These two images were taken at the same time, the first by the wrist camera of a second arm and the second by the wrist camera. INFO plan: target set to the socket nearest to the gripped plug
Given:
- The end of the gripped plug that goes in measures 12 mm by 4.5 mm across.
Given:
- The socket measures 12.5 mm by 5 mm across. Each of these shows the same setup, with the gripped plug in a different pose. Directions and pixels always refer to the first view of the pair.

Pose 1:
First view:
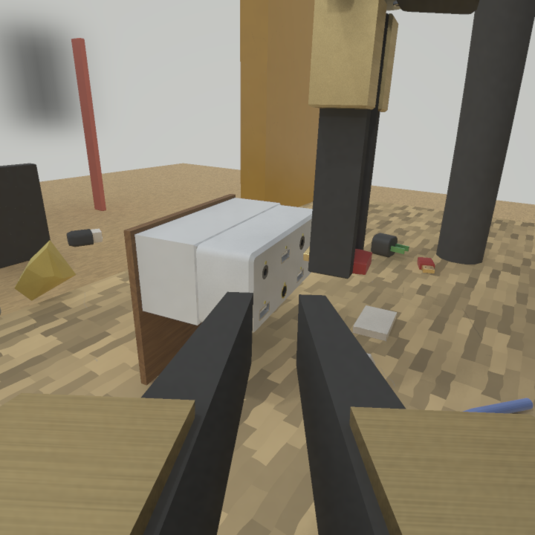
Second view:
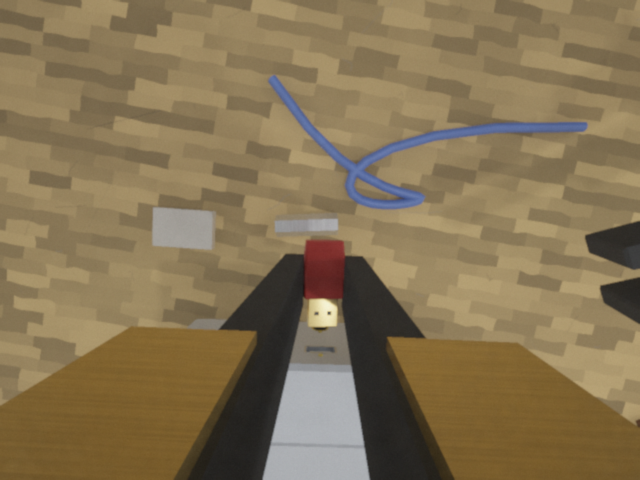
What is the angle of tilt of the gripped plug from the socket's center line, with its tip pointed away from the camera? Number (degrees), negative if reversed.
0

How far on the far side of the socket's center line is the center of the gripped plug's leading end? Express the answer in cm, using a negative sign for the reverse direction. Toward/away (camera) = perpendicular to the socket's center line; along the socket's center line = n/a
-0.15

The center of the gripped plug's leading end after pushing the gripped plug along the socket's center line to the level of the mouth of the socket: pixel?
(285, 249)

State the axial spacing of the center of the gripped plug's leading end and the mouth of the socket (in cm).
1.29 cm

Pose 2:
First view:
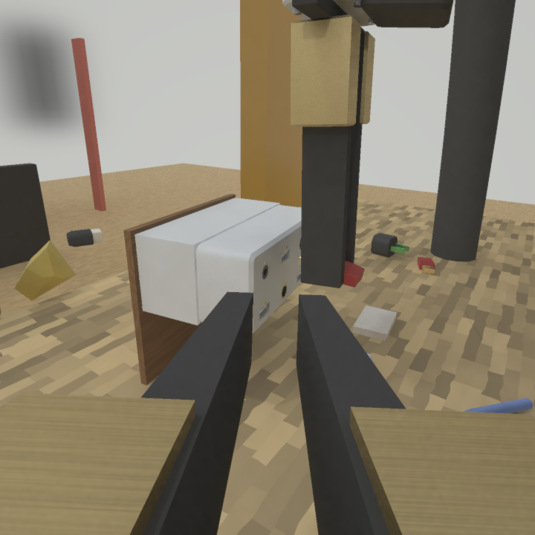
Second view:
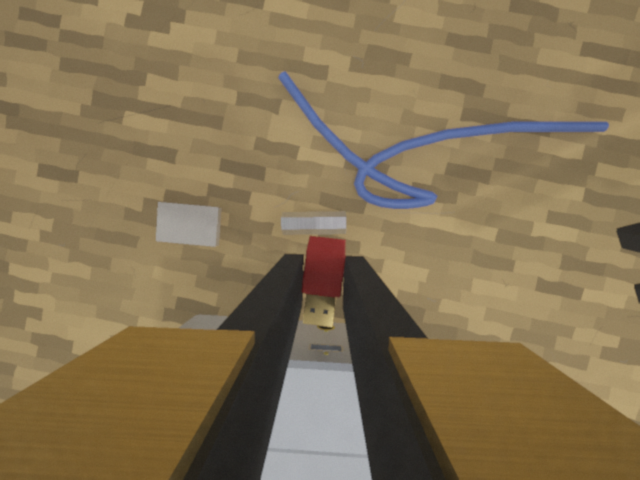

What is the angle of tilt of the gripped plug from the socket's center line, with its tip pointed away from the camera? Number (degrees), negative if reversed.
0

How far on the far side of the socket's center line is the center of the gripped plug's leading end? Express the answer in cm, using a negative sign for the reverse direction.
0.39

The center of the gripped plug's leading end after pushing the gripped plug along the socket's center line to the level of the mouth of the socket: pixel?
(288, 255)

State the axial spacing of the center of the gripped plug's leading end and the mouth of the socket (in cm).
0.91 cm
